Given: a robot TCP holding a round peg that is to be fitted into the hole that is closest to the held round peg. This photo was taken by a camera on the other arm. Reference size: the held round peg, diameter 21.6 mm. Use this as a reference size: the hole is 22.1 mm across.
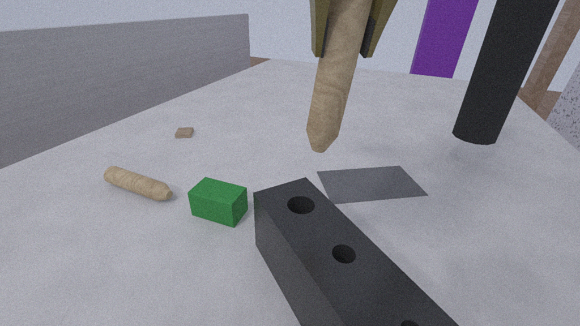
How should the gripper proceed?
Tilt the round peg's rear end 6 degrees left, pivoting on its tip. Shift the round peg 9.2 mm left and 2.6 mm away from the camera. Then push it straight in.

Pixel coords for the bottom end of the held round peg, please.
(318, 149)

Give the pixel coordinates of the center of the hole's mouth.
(300, 204)

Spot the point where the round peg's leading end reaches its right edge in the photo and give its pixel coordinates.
(325, 150)

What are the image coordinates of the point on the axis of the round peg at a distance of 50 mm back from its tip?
(334, 74)

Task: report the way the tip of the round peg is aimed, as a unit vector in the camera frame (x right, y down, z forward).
[-0.14, 0.85, 0.50]

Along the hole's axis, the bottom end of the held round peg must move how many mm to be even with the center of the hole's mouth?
52.3 mm

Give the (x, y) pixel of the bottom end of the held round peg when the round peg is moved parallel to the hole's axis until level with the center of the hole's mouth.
(312, 207)
